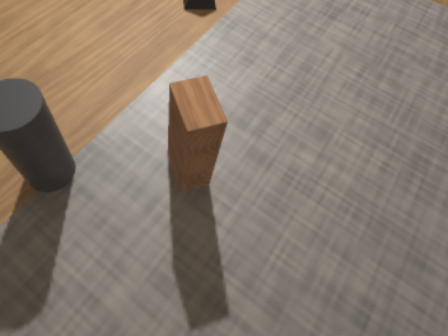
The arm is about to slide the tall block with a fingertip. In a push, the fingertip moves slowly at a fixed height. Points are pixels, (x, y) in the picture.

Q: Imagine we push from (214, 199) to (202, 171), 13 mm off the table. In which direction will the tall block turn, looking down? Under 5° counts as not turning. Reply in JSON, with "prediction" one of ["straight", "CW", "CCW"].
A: {"prediction": "CCW"}
